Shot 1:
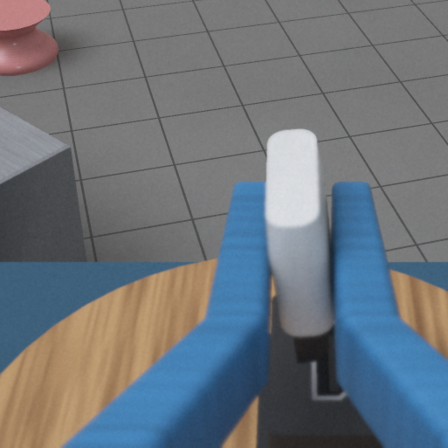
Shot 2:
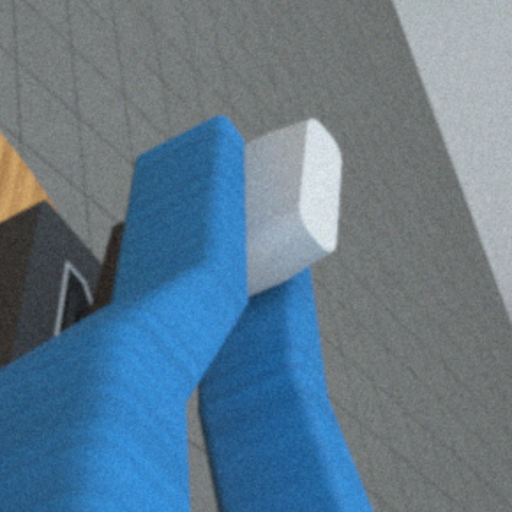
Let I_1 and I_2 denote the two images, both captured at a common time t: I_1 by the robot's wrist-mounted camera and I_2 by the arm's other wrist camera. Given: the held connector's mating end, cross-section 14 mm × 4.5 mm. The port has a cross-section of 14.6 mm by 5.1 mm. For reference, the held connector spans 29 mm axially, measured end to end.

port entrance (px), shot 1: [333, 358]
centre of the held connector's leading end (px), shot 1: [312, 322]
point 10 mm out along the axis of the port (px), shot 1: [334, 307]
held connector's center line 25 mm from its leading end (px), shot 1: [295, 199]
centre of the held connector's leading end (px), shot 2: [111, 281]
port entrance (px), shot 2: [74, 322]
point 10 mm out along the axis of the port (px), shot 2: [145, 288]
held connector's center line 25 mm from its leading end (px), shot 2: [288, 198]
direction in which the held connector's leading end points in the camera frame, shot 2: [-0.79, 0.43, 0.44]
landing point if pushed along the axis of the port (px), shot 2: [59, 306]
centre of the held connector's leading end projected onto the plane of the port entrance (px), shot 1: [312, 359]

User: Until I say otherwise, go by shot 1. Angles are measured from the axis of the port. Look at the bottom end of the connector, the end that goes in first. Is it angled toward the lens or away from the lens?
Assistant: away

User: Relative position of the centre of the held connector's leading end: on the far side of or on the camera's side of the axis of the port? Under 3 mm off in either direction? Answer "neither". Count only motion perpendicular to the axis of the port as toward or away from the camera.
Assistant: neither

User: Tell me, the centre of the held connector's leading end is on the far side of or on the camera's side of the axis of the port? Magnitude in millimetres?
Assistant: camera's side, 0.3 mm

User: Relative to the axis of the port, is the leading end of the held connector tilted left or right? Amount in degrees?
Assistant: right, 5.3°

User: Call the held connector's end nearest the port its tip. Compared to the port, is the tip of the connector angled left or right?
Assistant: Right.
